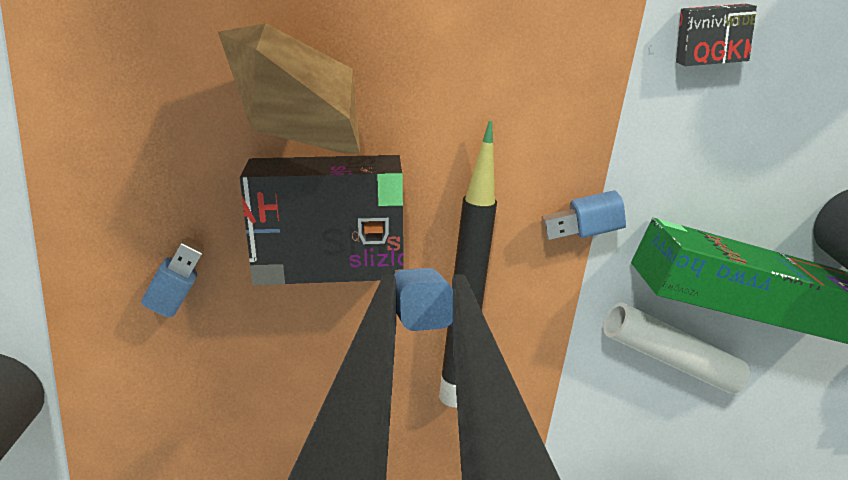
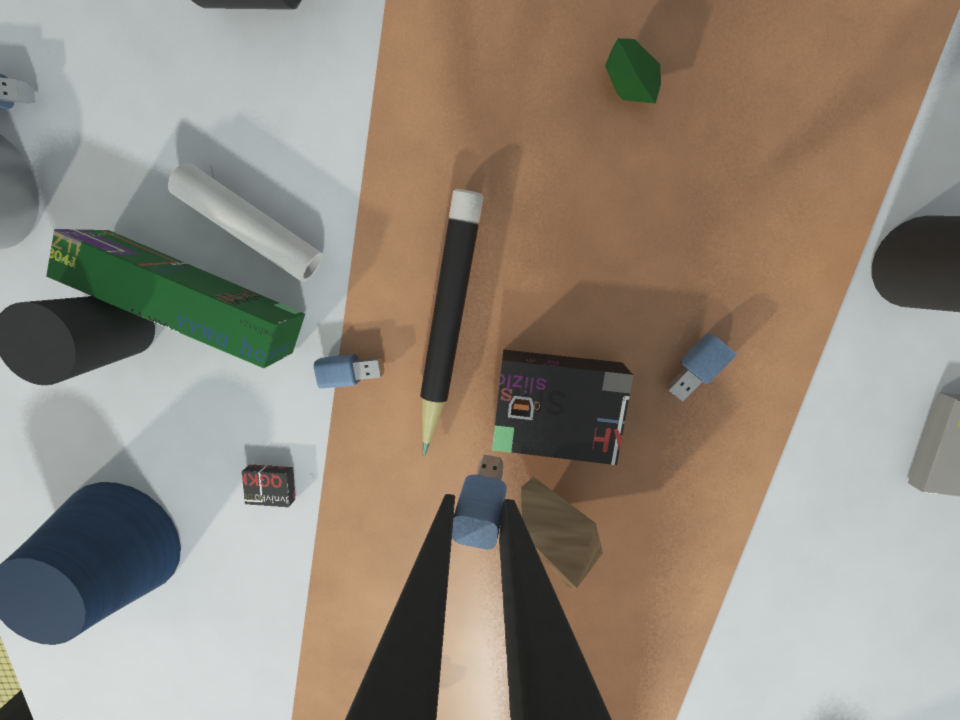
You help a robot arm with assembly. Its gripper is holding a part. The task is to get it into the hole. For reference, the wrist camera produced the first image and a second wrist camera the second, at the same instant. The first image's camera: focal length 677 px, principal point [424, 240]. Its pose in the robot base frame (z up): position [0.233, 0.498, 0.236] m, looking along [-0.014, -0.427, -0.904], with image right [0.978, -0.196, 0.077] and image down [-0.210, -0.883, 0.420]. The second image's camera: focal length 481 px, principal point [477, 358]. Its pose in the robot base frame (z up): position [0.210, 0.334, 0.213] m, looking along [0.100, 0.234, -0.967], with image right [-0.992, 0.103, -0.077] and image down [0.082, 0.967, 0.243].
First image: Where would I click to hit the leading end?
[409, 281]

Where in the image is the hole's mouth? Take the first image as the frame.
[373, 231]

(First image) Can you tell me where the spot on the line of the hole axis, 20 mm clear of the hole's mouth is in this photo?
[374, 256]

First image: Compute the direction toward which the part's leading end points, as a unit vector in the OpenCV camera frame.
[-0.17, -0.15, 0.97]

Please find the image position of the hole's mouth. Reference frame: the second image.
[521, 407]

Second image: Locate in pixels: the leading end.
[491, 463]

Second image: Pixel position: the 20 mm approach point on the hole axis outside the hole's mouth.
[521, 425]

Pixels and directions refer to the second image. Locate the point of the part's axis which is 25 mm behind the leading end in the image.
[477, 521]

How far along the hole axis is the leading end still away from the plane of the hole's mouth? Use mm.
45.7 mm

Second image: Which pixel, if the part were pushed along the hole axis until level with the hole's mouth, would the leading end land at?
[496, 414]

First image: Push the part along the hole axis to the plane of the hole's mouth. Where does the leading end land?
[401, 218]

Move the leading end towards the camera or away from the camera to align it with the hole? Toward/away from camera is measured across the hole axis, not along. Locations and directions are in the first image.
away

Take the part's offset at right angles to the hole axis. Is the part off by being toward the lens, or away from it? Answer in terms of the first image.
Toward the lens, 4.0 mm.

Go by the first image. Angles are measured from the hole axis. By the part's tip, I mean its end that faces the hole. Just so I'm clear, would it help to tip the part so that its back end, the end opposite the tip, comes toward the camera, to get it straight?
No

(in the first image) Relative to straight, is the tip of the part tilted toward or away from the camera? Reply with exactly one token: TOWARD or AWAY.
AWAY

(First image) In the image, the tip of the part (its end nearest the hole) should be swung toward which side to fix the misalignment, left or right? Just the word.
right

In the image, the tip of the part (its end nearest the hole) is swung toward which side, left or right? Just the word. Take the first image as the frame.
left
